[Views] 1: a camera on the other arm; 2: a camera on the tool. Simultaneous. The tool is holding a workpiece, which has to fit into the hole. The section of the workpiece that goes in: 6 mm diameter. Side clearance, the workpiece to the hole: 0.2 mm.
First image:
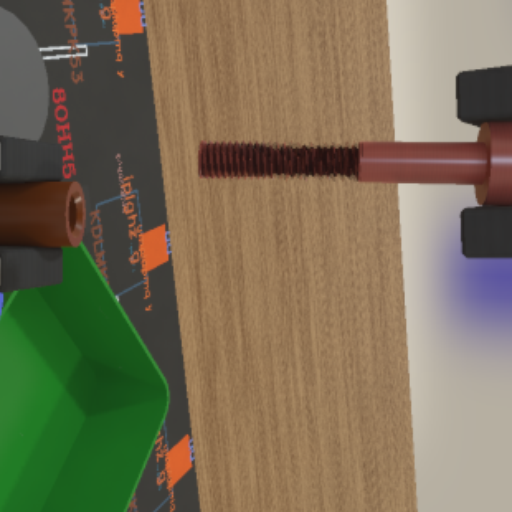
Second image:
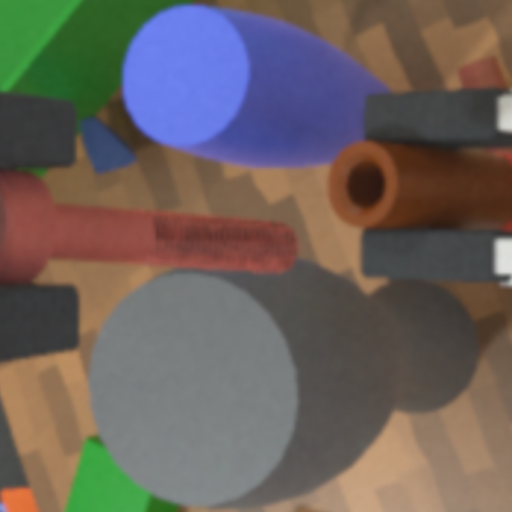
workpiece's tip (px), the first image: (200, 159)
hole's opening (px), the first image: (76, 214)
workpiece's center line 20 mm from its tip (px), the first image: (341, 161)
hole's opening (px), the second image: (361, 184)
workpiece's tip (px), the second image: (280, 247)
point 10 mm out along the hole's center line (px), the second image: (309, 181)
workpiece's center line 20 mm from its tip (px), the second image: (153, 238)
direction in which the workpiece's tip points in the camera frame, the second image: [0.79, 0.05, 0.61]
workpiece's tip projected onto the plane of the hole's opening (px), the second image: (398, 249)
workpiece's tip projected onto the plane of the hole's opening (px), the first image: (64, 162)

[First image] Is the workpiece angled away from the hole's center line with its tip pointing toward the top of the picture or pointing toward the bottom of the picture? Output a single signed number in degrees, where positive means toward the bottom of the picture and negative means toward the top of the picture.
-2.2

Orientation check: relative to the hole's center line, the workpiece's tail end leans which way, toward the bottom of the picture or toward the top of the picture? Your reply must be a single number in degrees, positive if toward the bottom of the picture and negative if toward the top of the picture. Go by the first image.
2.2

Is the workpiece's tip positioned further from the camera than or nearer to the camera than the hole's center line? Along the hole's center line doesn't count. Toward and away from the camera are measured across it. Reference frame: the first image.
nearer

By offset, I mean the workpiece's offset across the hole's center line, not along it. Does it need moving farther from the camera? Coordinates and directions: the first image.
Yes.

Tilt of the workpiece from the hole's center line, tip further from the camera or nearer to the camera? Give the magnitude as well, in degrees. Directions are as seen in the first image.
0.1° further
